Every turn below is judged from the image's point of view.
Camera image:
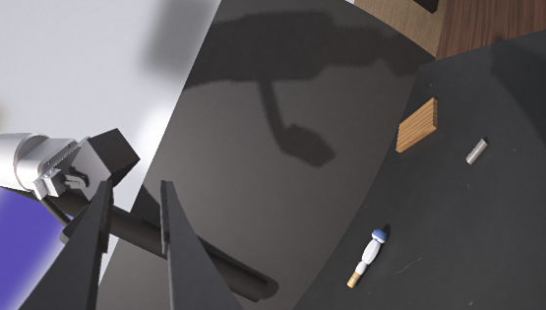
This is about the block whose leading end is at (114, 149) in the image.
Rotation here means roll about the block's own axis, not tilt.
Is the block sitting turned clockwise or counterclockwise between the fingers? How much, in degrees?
Clockwise, 15°

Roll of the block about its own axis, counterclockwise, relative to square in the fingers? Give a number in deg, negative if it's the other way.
-15
